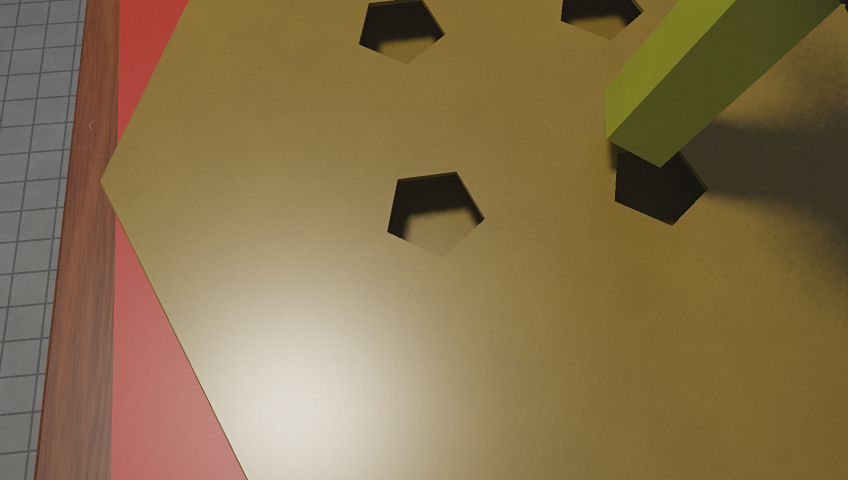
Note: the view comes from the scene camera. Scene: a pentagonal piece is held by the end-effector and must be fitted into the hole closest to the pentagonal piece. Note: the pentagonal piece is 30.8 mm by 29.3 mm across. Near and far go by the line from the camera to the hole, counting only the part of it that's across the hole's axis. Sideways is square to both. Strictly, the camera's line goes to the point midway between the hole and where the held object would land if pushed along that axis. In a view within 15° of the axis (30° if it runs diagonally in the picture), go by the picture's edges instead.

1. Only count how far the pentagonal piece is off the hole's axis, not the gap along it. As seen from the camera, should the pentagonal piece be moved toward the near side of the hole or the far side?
near
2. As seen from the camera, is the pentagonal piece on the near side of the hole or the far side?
far
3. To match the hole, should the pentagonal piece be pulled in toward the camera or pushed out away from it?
Pulled in
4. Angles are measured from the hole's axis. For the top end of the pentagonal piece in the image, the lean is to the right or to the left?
right
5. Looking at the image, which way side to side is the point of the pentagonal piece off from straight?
Left
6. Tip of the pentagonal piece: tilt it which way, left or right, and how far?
14.1° to the right
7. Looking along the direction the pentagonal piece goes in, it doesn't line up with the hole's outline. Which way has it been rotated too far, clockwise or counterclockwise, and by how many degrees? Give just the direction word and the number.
counterclockwise 5.2
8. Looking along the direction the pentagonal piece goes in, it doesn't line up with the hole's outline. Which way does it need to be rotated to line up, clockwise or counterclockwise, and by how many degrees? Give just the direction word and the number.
clockwise 5.2
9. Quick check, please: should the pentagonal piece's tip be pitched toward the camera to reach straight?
No
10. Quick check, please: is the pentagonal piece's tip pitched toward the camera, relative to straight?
Yes
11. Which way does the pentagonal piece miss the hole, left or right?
left
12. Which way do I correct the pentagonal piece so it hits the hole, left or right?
right
